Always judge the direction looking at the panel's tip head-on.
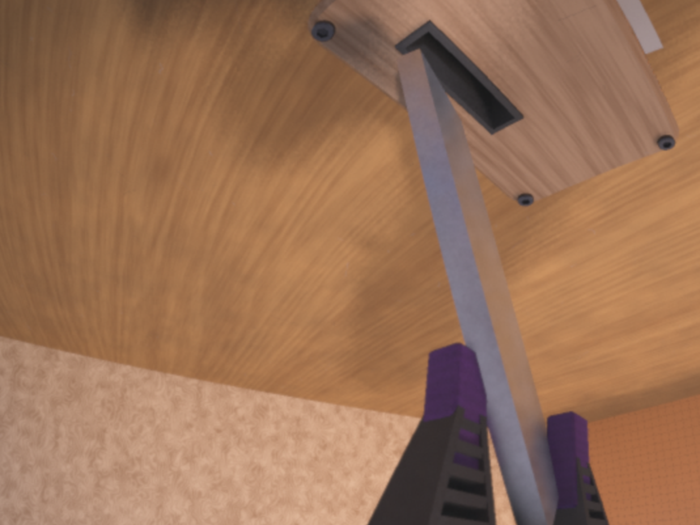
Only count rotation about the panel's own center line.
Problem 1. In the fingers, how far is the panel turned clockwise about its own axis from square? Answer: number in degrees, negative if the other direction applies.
-21.1
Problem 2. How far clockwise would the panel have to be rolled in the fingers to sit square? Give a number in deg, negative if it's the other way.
+21.1
